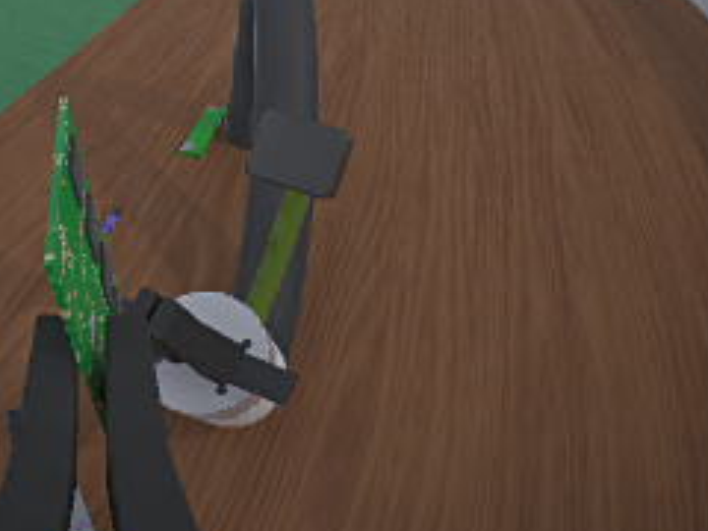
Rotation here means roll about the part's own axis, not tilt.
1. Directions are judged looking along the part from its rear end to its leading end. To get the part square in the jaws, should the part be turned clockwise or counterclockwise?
Clockwise

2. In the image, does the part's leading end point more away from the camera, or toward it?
Away

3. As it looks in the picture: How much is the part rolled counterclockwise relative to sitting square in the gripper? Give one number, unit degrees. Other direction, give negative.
13

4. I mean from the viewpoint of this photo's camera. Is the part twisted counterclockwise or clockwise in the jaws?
Counterclockwise

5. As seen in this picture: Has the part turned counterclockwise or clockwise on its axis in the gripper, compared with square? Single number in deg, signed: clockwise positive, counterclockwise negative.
-13
